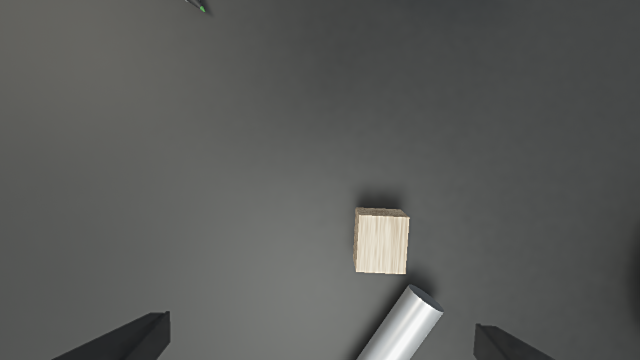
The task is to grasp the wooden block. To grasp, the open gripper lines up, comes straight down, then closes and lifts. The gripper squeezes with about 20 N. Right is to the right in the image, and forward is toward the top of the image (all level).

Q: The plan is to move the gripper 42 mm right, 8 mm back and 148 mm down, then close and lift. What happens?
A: It's held firmly, and lifts cleanly.

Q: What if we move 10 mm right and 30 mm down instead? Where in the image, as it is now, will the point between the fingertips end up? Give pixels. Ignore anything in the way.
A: [350, 287]

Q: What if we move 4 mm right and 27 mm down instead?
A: [334, 291]

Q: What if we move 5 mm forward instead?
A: [321, 315]

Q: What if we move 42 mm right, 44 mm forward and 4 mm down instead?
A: [472, 173]

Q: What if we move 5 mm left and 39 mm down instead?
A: [310, 278]
